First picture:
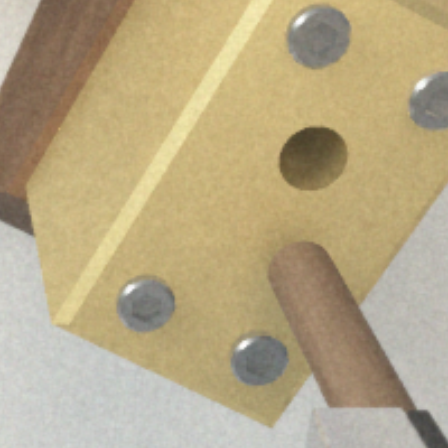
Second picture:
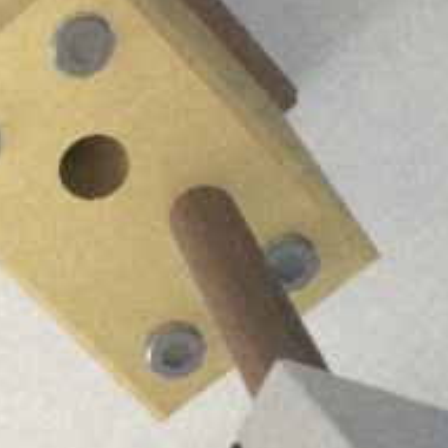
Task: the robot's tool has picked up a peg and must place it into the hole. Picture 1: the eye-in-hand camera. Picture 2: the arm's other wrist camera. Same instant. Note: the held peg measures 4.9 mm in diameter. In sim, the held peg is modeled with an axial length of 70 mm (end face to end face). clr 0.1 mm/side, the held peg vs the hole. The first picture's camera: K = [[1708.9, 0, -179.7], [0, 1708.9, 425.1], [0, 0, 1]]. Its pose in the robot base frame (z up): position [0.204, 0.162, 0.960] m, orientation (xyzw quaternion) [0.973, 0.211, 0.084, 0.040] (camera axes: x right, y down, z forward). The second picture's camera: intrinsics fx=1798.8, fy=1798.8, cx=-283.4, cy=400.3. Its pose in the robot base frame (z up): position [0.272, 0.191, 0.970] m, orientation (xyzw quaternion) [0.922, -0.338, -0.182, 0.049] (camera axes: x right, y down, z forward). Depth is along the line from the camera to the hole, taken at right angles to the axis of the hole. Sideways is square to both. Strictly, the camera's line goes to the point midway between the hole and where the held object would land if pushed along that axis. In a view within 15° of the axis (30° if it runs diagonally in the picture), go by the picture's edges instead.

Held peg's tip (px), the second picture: (202, 216)

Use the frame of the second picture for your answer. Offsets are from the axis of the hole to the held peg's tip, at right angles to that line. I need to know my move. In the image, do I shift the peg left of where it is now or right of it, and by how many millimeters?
Left of it, 5.4 mm

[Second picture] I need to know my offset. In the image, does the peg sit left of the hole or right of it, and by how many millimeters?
Right of it, 5.4 mm

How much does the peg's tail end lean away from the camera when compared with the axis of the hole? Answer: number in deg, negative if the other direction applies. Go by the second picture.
0
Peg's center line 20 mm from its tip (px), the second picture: (271, 349)
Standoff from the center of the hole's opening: 2.0 mm
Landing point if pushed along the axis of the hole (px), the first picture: (294, 260)
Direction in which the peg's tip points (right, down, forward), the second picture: [0.01, -0.51, 0.86]
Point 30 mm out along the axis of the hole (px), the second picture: (180, 371)
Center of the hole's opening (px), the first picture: (313, 158)
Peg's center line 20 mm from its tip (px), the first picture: (362, 389)
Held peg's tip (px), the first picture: (300, 270)
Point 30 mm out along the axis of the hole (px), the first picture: (419, 328)

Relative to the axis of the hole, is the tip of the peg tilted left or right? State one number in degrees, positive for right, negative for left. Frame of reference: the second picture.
0
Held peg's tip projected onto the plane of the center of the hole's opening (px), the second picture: (196, 204)
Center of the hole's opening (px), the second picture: (94, 167)

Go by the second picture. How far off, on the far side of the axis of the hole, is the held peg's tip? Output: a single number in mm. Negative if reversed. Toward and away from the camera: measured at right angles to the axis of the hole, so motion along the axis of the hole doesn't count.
6.4

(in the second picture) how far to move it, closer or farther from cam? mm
closer, 6.4 mm

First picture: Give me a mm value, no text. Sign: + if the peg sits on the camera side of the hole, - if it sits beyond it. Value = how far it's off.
-6.8

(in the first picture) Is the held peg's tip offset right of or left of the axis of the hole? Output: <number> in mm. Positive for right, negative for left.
-4.9

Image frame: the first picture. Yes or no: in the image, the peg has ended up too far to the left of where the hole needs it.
Yes
